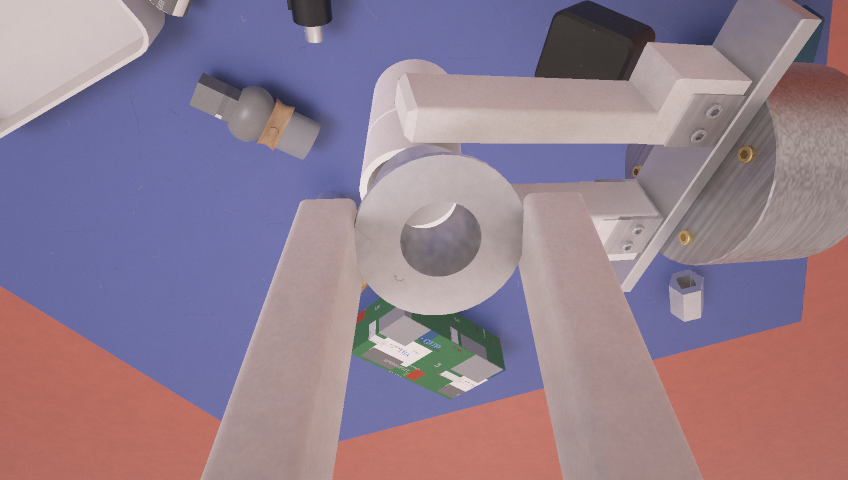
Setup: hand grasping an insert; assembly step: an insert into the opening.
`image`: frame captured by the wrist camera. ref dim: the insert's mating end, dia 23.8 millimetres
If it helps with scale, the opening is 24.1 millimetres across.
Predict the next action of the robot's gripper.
Tilt the insert's rear end 7.0 degrees to the left and 19.5 degrees away from the viewer, pivoting on its leading end. Shift the insert 3 mm to the left and 13 mm away from the viewer. Then slide it straight in.
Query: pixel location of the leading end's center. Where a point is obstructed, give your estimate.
(424, 197)
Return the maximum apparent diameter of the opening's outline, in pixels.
90
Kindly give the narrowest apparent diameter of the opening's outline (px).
71
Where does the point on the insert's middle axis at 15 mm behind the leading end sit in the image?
(434, 222)
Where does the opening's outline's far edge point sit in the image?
(411, 225)
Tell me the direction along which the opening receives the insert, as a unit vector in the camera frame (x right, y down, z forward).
[0.01, -0.68, 0.73]
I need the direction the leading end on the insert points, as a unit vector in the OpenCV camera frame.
[-0.12, -0.40, 0.91]
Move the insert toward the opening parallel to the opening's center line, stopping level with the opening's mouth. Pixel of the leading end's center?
(424, 150)
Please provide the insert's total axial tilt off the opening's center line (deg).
20.7
